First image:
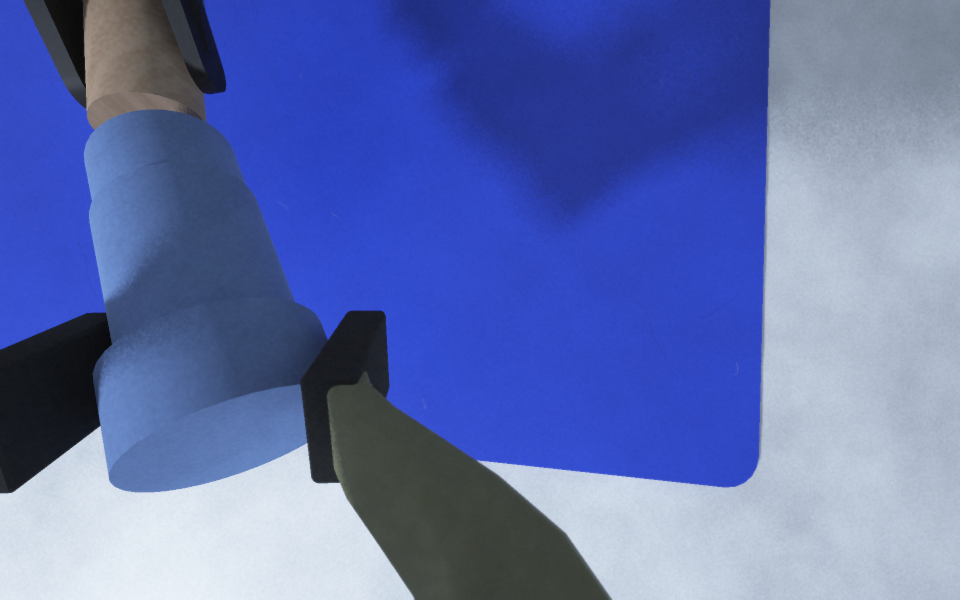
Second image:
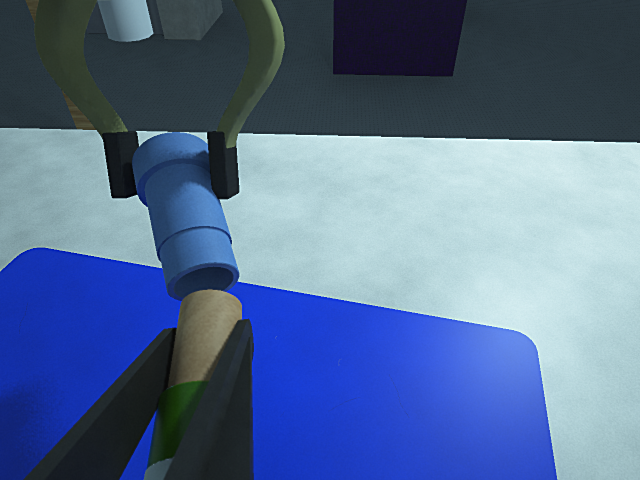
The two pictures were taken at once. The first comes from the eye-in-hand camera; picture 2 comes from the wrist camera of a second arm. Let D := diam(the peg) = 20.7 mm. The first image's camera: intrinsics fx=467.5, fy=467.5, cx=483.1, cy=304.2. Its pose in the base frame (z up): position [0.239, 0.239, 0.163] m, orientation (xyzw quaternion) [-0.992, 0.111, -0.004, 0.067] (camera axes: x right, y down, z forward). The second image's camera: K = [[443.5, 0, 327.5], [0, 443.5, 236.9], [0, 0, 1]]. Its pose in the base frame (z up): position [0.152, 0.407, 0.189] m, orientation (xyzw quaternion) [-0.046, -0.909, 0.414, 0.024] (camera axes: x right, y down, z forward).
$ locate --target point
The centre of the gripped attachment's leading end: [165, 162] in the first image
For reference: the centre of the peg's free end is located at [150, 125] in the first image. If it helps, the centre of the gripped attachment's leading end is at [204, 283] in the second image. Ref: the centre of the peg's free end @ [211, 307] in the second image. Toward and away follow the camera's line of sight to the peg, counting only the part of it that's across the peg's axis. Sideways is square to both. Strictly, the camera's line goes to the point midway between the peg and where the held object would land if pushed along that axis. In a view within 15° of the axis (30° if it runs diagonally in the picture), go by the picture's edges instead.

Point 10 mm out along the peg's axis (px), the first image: [153, 167]
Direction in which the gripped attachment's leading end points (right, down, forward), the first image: [-0.46, -0.81, 0.38]
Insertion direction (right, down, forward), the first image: [-0.22, -0.95, 0.22]
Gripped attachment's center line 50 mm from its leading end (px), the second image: [178, 182]
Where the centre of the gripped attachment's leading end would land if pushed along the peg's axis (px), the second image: [201, 307]
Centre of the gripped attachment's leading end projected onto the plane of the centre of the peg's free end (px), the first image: [162, 119]

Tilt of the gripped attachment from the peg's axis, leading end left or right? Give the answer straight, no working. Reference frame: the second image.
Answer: Right

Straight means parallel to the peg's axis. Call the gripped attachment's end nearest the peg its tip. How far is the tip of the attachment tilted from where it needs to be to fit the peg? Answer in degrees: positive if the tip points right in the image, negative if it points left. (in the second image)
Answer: +17.1°

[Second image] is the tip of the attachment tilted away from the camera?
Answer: yes

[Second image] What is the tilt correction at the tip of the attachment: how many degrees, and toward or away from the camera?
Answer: 6.9° toward the camera

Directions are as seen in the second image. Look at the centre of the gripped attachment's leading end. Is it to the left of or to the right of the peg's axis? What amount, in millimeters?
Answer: Left, 3 mm

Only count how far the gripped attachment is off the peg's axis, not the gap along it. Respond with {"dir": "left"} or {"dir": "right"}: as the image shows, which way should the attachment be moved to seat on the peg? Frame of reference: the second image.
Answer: {"dir": "right"}

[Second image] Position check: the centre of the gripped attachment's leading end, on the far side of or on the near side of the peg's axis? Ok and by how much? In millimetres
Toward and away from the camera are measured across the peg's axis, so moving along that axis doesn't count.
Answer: 0 mm

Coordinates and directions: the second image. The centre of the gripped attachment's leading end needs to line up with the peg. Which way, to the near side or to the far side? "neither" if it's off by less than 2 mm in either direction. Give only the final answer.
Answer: neither

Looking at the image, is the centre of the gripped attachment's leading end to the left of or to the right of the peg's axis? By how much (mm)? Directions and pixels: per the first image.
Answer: Right, 2 mm

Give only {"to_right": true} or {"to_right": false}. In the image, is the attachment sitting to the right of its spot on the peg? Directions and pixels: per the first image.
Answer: {"to_right": true}
